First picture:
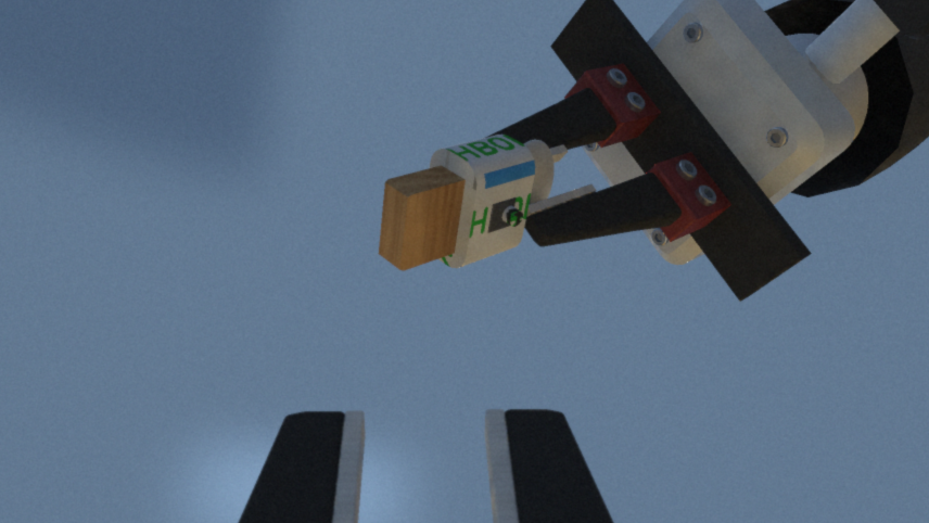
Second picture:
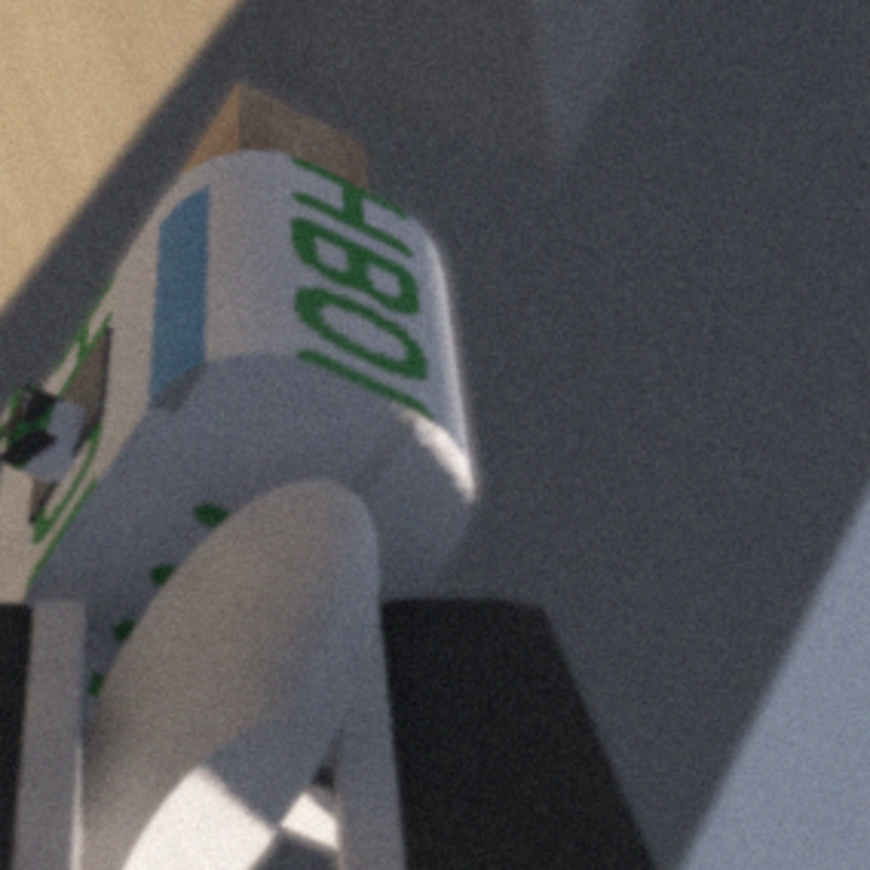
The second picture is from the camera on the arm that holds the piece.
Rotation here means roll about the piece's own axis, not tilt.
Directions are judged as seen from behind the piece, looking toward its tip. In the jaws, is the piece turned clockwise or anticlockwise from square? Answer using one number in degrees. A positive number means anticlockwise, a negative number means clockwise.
-29

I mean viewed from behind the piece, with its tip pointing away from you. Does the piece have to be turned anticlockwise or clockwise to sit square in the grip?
anticlockwise

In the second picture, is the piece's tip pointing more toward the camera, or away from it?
away
